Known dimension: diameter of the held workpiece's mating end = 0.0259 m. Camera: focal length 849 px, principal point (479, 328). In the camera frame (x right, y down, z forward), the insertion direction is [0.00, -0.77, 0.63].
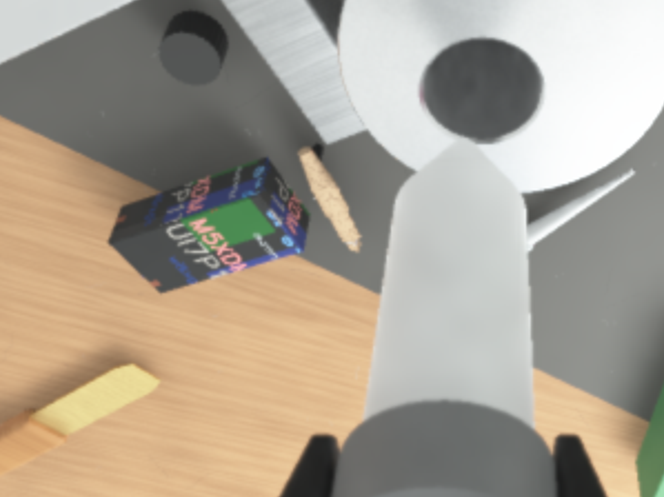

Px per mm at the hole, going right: 4.4
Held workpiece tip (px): (463, 151)
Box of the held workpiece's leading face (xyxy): [448, 138, 478, 164]
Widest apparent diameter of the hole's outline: 119 px
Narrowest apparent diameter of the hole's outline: 100 px

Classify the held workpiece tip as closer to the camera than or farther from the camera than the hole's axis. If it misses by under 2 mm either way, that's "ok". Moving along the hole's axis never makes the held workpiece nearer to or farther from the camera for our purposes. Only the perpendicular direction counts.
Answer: Farther
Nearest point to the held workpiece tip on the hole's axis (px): (482, 140)
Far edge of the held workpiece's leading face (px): (463, 164)
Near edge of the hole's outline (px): (482, 40)
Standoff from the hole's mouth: 16.4 mm

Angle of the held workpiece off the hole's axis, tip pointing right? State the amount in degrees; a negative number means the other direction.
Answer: +1
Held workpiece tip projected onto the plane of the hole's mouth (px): (464, 105)

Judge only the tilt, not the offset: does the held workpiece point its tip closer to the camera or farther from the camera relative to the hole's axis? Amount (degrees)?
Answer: Farther, 7 degrees

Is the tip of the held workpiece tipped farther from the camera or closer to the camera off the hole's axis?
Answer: Farther
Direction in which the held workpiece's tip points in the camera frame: [0.01, -0.69, 0.72]
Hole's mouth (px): (482, 93)
